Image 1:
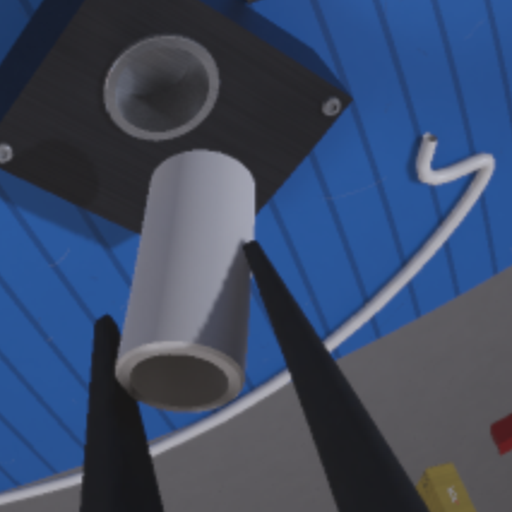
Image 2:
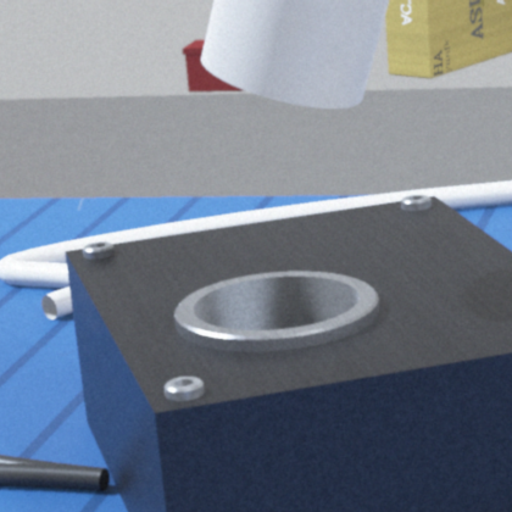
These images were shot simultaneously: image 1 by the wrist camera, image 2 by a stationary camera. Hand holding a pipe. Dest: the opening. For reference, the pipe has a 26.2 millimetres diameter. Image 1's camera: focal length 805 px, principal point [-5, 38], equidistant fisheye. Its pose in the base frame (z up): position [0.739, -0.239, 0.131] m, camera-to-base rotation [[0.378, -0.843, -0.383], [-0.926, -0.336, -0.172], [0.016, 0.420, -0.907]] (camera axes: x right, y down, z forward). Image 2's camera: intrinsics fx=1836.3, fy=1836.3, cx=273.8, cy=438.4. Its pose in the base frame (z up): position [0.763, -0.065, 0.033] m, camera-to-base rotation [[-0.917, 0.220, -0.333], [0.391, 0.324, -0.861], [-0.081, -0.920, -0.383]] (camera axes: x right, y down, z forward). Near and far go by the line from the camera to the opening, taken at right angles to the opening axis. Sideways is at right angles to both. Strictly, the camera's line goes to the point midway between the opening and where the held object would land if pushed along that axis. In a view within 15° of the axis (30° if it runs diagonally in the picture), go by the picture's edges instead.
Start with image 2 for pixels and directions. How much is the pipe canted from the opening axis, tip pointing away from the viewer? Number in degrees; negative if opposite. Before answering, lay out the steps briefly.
If it were straight, the pipe would be seen about 79° from end-on
It's seen about 75° from end-on
Its tail end leans 79 - 75 = 4° toward the viewer, so its tip points away from the viewer
Answer: 4

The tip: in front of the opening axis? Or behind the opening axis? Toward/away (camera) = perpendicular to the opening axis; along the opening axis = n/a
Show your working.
Image 2: tip at [282, 77], opening at [276, 302]
Image 1: tip at [202, 190], opening at [162, 90]
Let g be the gap along the axis, d the offset away from image 2's camera, and s the offset to the right in image 2
s ≈ 3.9 mm
In image 2 it looks 35.0 mm out along the axis: 0.95 g + 0.31 d = 35.0
In image 1 it looks 26.5 mm out along the axis: 0.52 g + 0.8 d + 0.3 s = 26.5
Solving: g = 33.6 mm, d = 9.8 mm
Answer: Behind

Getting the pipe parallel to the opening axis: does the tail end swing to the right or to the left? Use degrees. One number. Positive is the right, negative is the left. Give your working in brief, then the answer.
Tip at [282, 77]
10 mm back along its center line: [297, 16]
If it were straight, that would be at [277, 13]
The difference has a component of 20.2 px to the right
At about 6.45 px/mm, that's 20.2 / 6.45 = 3.1 mm
Its tail end leans asin(3.1 / 10) = 18° that way, so its tip points to the left
Answer: -18

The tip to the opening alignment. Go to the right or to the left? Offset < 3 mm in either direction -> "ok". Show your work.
Tip at [282, 77], opening at [276, 302]
Gap along the axis ≈ 33.6 mm
Pushed straight in, it lands at [298, 281]
Its miss has a component of 24.1 px to the right
Scale that way ≈ 6.18 px/mm
Offset = 24.1 / 6.18 = 3.9 mm
Answer: Left
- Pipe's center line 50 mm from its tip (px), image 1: [182, 359]
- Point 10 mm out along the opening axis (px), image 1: [170, 108]
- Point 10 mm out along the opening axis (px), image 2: [270, 241]
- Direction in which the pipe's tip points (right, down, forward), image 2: [-0.24, 0.87, 0.44]
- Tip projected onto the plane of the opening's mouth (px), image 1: [174, 120]

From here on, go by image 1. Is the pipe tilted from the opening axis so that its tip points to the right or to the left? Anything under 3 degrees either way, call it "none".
Right
